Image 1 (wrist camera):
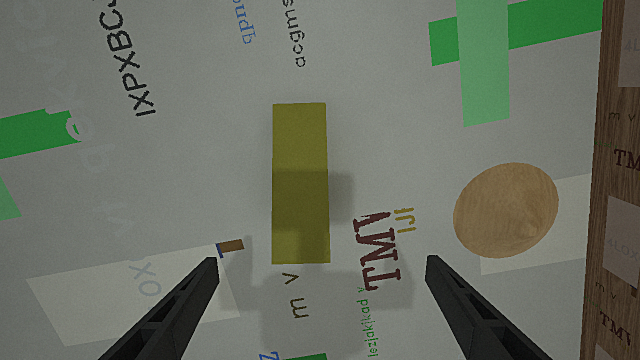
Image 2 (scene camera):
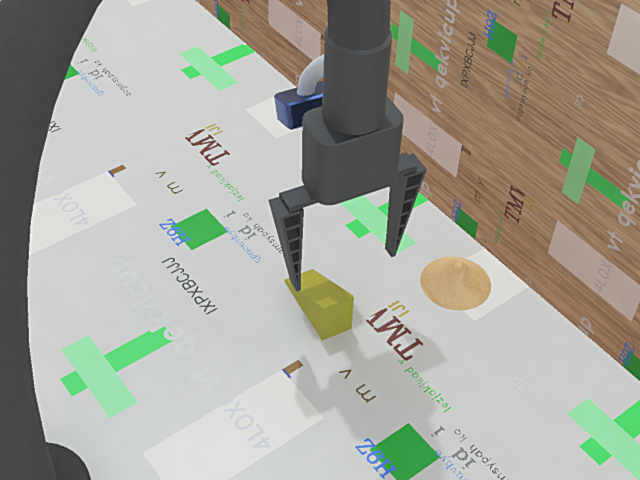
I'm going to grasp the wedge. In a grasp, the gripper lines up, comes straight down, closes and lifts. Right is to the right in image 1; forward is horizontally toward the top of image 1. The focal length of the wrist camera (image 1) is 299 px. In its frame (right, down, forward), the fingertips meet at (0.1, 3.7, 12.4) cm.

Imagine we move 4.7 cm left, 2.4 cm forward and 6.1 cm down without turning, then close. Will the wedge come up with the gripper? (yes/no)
no

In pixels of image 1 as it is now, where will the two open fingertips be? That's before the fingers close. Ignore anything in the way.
(167, 173) and (314, 172)

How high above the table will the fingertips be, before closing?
0.9 cm

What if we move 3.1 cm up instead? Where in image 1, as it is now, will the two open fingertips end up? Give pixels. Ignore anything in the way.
(186, 326) and (458, 324)

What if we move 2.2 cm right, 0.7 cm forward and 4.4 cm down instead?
(282, 211) and (439, 210)

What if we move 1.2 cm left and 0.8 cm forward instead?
(186, 252) and (398, 251)
